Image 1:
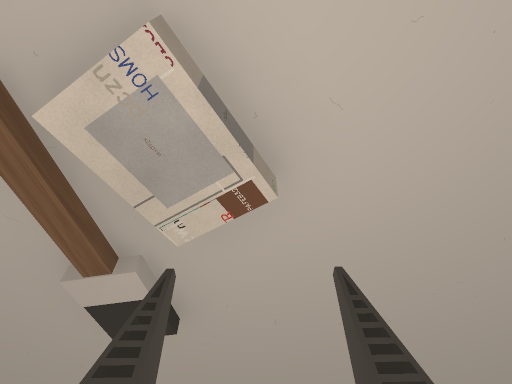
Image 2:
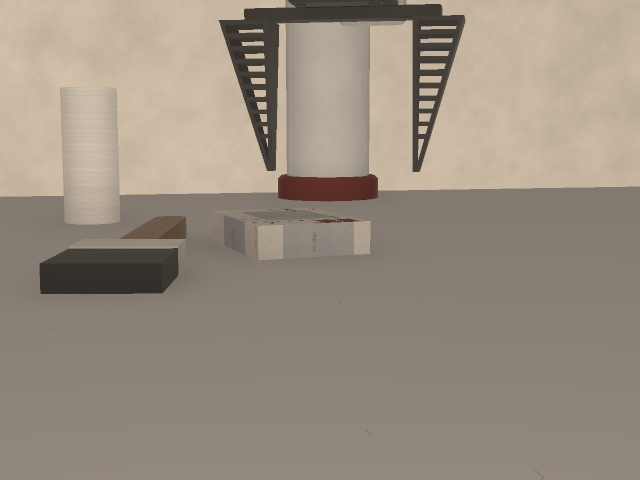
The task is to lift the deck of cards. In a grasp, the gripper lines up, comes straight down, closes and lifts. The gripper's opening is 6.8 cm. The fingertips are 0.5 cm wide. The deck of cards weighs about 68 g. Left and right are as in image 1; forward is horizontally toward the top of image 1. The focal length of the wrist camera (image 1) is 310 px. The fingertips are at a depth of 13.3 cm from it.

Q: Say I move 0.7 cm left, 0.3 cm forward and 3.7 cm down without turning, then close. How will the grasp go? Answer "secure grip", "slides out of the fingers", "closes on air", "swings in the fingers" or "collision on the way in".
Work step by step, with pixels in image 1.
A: Open fingertips: [175, 212] and [306, 210]
Their height above the table: 0.6 cm
Way in: a finger hits the deck of cards at [170, 221].
Answer: collision on the way in
